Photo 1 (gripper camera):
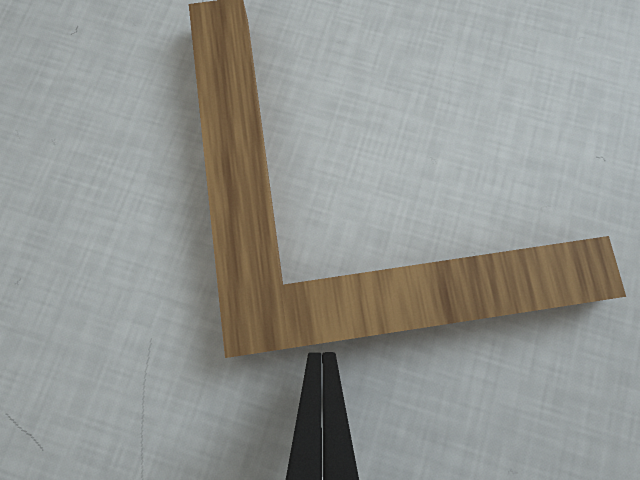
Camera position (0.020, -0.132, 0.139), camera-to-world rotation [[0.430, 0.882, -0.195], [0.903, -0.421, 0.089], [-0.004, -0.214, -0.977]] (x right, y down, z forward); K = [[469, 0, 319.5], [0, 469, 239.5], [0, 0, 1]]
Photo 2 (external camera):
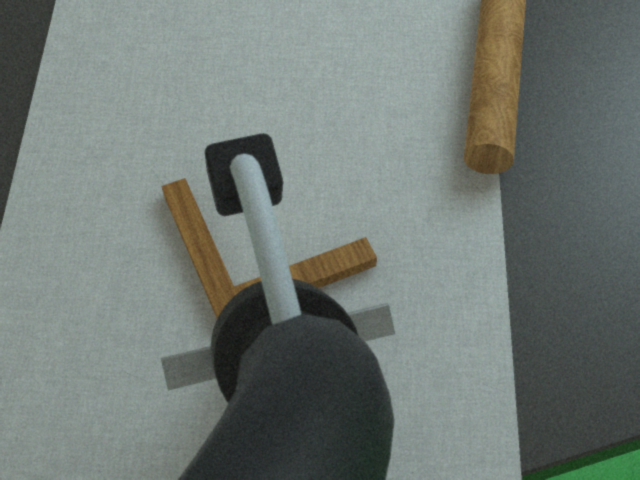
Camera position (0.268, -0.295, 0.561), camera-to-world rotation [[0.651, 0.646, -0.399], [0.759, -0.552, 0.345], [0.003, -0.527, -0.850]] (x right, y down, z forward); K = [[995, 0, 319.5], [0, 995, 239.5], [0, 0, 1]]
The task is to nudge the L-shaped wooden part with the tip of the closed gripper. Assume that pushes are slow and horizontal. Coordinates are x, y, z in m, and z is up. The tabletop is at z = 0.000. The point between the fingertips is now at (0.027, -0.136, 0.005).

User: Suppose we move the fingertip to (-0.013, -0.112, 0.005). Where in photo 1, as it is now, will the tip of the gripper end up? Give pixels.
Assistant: (337, 208)

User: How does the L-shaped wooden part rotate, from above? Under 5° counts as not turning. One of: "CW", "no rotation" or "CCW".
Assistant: no rotation

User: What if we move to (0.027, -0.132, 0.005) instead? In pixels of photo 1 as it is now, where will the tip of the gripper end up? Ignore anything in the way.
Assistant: (337, 367)

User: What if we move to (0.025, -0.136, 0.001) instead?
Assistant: (318, 366)

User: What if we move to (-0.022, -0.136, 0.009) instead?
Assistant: (248, 214)
